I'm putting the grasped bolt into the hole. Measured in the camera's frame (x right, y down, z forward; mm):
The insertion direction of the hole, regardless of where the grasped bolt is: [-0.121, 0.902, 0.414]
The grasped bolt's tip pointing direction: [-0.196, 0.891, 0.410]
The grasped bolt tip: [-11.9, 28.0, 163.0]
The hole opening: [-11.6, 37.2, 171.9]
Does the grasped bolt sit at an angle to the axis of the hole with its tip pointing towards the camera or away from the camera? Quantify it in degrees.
away, 0.1 deg
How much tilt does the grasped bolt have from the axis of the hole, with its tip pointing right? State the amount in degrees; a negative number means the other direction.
-4.4
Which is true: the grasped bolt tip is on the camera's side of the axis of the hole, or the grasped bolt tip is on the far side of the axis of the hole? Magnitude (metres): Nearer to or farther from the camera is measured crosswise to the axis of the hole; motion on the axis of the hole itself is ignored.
camera's side, 0.0042 m
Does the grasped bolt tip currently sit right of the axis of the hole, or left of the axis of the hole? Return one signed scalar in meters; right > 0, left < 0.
-0.0018
